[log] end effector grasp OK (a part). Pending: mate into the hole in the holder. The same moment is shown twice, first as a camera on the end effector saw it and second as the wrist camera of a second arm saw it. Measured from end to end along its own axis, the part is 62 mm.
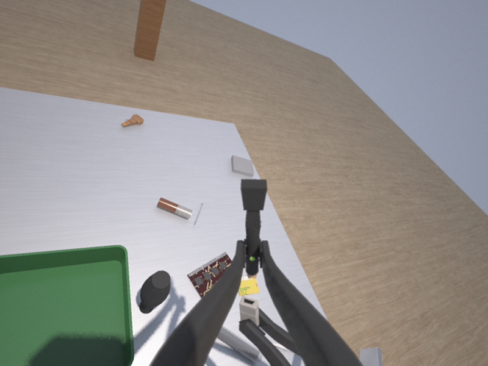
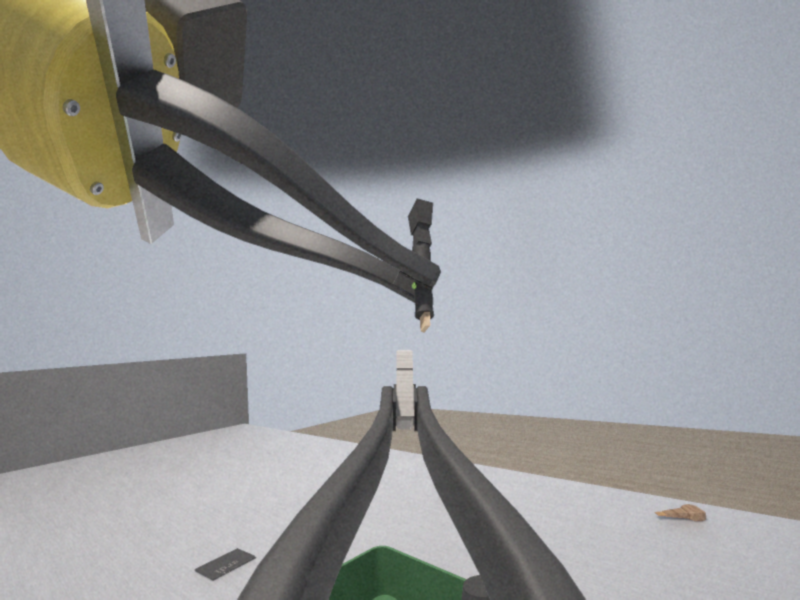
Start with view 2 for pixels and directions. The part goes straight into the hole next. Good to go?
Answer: No. Swing the part's rear end 2° away from the viewer, pivoting on its tip. Twist it 19° clockwise, as seen from its rear end. Move the part 7.5 mm to the left and 0.6 mm toward the viewer. Then push it straight in.
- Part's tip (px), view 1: (252, 277)
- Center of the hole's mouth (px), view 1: (248, 301)
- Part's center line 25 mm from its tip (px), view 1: (252, 244)
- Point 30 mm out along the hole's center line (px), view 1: (246, 264)
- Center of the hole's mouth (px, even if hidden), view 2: (404, 357)
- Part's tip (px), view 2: (424, 329)
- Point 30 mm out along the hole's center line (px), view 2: (403, 289)
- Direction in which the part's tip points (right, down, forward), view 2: [0.00, 0.83, -0.56]
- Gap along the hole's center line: 11.7 mm
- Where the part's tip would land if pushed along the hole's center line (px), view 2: (426, 357)
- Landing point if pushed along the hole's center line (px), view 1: (252, 290)
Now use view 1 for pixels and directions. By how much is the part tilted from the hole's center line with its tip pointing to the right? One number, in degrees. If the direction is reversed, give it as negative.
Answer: -2
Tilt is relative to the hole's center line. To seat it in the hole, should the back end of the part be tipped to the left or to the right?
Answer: left
